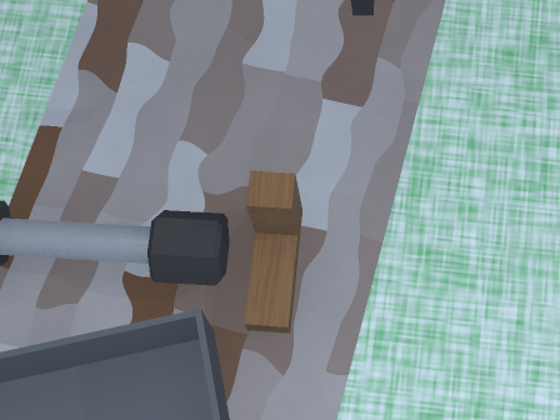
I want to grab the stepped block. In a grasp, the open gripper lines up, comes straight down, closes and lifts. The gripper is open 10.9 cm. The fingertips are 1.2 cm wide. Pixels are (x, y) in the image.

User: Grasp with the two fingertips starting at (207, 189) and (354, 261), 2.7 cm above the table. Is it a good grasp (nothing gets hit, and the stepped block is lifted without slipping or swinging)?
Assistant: Yes.
